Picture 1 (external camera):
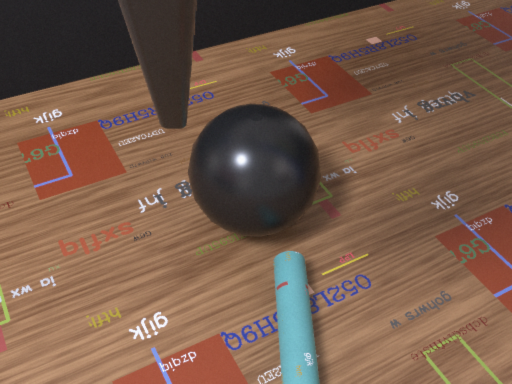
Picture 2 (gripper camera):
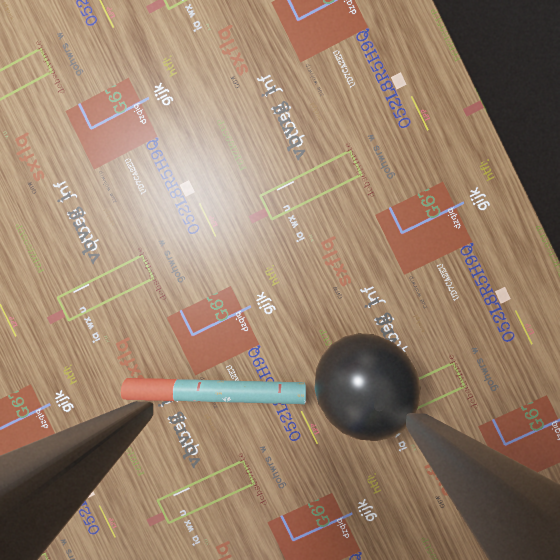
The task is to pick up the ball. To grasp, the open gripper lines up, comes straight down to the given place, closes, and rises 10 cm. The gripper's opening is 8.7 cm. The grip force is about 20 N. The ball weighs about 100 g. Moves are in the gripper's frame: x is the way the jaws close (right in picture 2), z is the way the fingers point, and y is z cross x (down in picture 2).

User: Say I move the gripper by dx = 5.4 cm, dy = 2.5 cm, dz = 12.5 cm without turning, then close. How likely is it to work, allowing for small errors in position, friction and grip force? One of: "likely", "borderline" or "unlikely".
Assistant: likely
